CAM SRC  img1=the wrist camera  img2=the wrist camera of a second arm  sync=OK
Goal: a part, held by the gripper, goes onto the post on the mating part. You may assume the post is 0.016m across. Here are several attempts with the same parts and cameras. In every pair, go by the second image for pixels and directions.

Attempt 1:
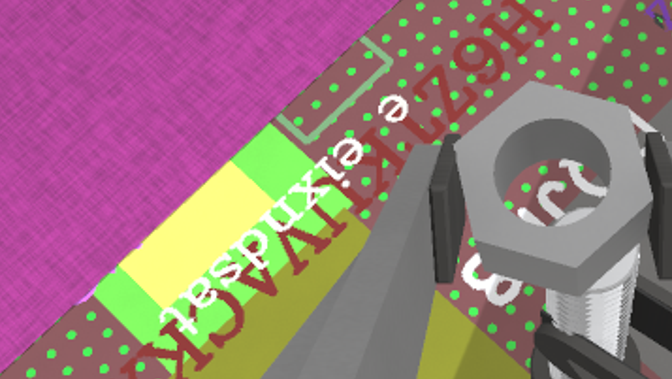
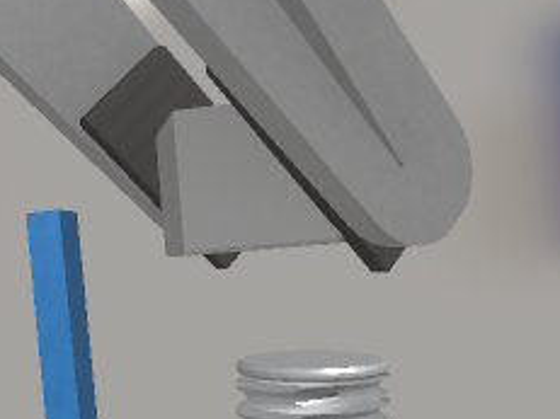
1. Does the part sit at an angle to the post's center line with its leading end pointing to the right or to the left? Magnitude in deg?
right, 4.9°

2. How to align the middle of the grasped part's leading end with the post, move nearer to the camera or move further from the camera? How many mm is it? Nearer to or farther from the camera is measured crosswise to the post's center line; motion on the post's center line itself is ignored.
nearer, 5.4 mm

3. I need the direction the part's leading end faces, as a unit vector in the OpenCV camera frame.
[0.09, 1.00, -0.02]

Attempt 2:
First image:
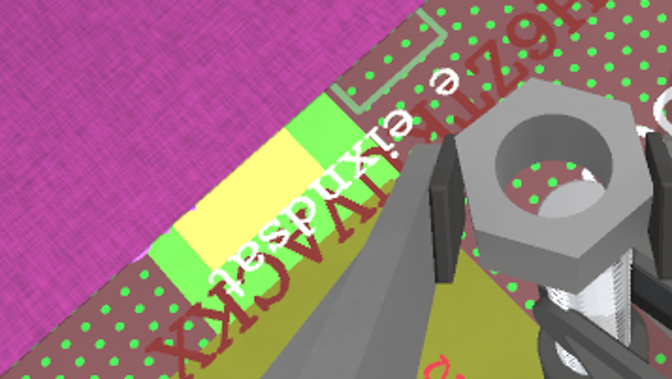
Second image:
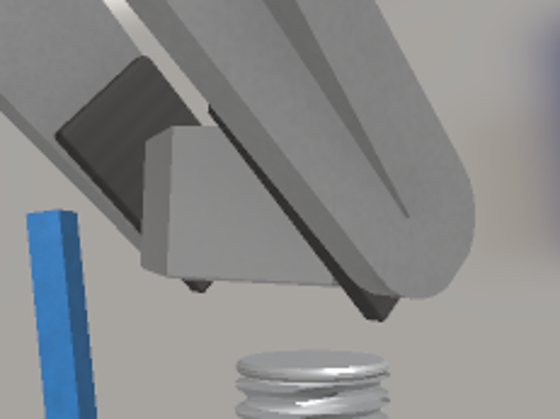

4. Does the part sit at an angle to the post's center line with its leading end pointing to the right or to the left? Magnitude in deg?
left, 2.4°

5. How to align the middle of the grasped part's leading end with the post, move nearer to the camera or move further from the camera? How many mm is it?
nearer, 2.1 mm

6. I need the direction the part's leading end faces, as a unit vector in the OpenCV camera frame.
[-0.04, 1.00, 0.00]

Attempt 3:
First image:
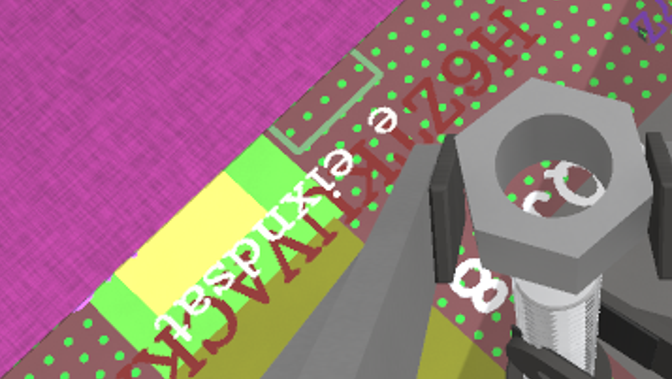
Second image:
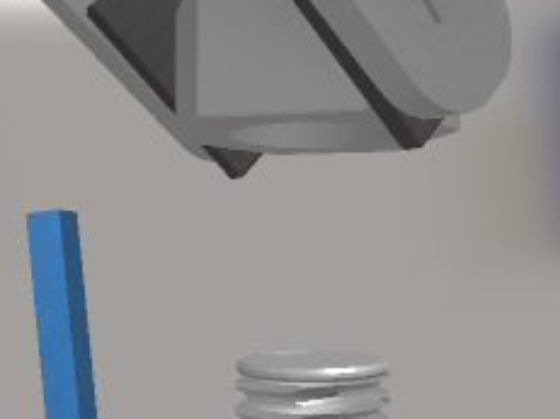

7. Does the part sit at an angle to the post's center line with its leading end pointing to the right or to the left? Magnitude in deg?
0.0°

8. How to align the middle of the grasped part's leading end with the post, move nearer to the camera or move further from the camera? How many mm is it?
0.0 mm

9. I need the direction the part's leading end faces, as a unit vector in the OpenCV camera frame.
[0.00, 1.00, -0.03]
